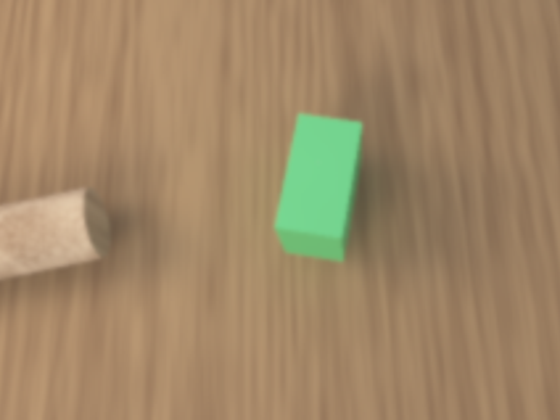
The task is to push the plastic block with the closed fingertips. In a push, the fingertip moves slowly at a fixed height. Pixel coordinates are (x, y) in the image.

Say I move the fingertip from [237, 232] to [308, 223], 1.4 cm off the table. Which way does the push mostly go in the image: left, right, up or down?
right

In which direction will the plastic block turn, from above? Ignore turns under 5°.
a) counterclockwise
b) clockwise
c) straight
a
